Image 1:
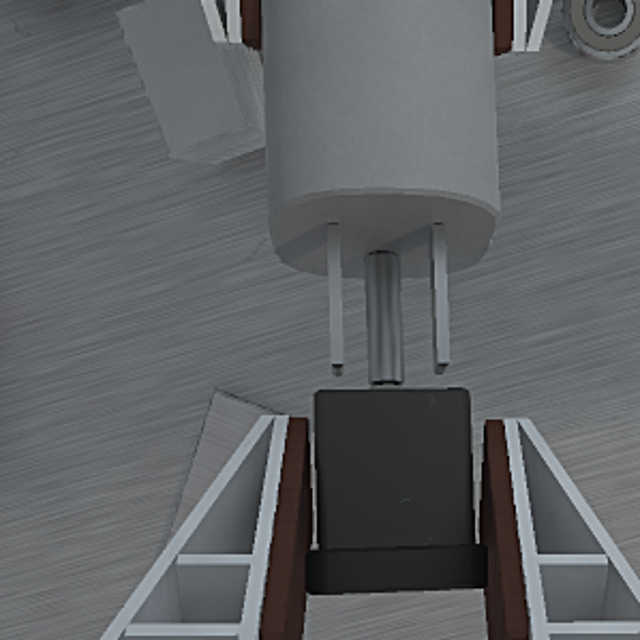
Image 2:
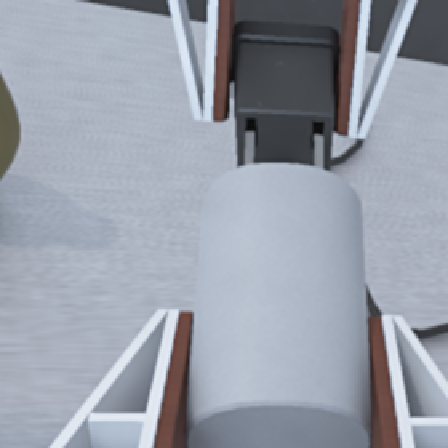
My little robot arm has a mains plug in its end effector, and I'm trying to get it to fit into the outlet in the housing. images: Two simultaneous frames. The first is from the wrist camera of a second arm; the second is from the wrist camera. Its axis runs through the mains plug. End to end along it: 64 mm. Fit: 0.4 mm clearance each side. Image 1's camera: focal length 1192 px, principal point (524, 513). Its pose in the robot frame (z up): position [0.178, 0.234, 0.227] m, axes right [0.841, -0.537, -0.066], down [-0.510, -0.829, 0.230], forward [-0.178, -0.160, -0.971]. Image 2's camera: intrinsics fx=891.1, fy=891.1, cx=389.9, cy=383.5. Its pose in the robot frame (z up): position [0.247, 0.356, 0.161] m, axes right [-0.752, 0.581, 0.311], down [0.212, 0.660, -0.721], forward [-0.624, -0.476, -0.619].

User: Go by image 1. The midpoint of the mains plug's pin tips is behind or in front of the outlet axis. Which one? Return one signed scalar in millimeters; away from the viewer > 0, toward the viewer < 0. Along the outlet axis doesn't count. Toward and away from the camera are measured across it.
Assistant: -0.1
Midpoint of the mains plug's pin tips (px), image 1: (388, 379)
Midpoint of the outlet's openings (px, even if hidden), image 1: (389, 402)
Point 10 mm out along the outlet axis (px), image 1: (386, 324)
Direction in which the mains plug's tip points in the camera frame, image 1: [0.04, 1.00, -0.06]
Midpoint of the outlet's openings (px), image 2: (284, 153)
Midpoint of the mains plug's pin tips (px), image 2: (284, 164)
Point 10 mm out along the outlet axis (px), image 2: (283, 191)
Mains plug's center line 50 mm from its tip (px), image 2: (280, 385)
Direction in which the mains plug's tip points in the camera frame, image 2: [-0.05, -0.86, 0.51]
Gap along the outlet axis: 3.0 mm
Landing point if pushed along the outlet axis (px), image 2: (284, 153)
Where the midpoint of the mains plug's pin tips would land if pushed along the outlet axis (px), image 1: (389, 402)
